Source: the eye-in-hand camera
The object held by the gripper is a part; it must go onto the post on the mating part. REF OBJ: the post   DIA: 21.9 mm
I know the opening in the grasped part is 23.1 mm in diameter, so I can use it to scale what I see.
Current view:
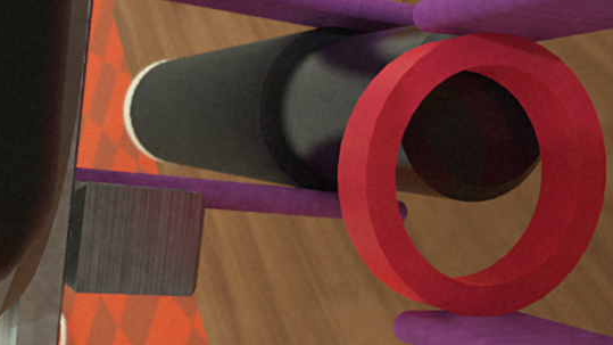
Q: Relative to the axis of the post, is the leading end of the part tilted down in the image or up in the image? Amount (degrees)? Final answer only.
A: Down, 2°
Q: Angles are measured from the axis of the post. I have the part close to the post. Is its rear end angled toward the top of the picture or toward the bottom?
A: Top
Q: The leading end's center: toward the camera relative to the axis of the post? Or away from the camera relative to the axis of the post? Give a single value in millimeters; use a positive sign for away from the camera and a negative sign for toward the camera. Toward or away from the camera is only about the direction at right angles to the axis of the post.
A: -5
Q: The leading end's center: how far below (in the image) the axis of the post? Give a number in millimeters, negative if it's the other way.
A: 7
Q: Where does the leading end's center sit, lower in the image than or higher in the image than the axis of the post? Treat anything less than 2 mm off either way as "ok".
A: Lower
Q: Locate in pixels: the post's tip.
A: [490, 109]
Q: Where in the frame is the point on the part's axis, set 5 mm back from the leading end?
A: [485, 175]
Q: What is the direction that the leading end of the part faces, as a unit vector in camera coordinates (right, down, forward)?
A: [-0.29, -0.06, 0.96]
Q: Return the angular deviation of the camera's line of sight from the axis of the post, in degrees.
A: 38°
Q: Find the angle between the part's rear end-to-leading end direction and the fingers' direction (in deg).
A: 0°
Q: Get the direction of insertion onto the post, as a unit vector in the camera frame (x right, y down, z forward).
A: [-0.29, -0.10, 0.95]
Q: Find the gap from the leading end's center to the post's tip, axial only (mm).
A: 2 mm
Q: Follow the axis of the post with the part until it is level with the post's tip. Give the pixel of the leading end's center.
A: [444, 172]
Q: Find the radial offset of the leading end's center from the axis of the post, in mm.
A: 9 mm
